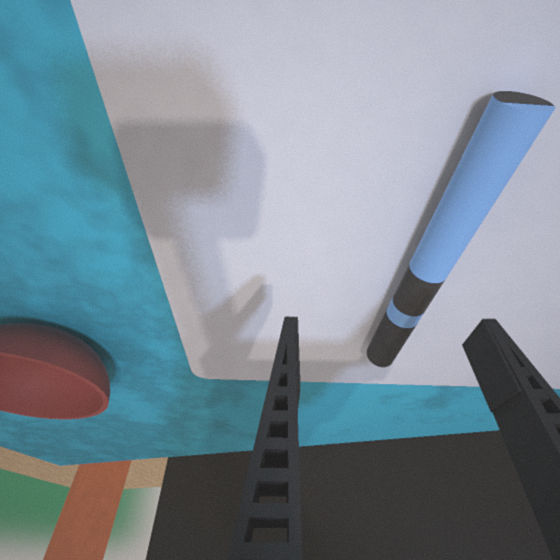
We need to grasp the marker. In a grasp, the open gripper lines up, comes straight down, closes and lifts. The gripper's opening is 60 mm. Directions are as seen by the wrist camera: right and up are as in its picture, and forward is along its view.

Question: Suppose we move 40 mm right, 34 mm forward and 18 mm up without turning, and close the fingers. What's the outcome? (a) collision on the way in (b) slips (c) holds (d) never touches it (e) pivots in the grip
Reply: c

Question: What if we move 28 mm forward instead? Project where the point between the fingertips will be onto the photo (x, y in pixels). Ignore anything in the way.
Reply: [362, 320]
